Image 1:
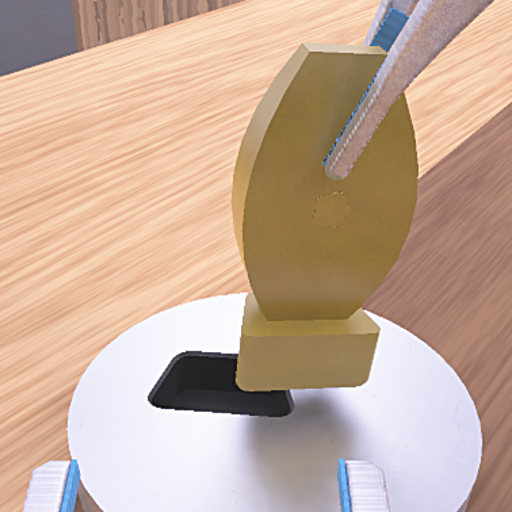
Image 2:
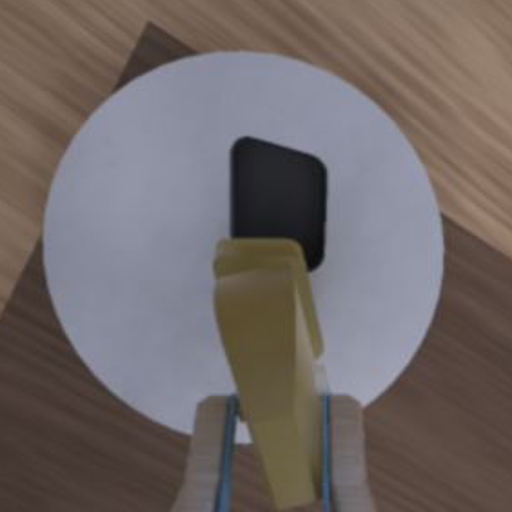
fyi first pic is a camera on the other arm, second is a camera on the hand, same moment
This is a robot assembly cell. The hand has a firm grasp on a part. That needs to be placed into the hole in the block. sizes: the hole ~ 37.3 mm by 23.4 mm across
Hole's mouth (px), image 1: (223, 381)
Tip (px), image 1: (295, 365)
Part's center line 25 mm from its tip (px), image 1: (308, 282)
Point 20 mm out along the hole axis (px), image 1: (224, 322)
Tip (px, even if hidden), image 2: (270, 293)
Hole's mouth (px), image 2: (278, 214)
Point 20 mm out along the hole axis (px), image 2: (276, 229)
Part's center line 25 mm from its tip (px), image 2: (273, 330)
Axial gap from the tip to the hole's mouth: 9 mm
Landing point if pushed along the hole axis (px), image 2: (271, 284)
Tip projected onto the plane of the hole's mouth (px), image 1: (293, 390)
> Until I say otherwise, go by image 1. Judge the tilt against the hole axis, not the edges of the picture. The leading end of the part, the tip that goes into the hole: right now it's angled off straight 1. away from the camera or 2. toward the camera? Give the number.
2
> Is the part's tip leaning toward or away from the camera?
It's leaning toward the camera.
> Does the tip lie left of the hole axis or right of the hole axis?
Right
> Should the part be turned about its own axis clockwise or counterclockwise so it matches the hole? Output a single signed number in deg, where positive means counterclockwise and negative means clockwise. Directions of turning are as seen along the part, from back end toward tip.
-14
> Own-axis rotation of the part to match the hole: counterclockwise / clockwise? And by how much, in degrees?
14 degrees clockwise
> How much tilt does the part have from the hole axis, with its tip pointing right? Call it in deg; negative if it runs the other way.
-3
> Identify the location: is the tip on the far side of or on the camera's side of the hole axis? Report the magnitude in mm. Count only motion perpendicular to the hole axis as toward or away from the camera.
2 mm to the camera's side
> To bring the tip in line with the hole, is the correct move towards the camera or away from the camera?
Away
